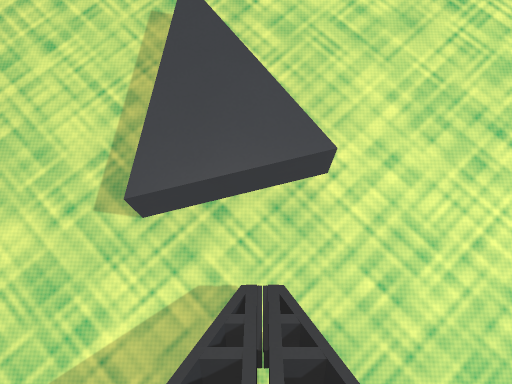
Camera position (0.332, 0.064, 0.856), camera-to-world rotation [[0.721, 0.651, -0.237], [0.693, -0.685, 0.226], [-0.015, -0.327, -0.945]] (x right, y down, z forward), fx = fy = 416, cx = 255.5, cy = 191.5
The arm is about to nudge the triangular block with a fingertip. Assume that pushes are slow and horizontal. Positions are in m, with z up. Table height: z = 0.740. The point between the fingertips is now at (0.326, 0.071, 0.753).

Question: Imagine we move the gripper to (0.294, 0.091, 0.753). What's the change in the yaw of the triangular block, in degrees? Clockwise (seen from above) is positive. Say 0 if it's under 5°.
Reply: 0

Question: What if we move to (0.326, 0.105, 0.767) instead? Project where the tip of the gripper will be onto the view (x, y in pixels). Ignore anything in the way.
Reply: (366, 176)

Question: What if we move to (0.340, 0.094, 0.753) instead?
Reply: (371, 265)

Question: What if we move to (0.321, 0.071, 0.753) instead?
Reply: (248, 280)

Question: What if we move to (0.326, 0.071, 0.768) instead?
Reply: (262, 287)

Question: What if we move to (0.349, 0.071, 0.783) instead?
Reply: (369, 380)
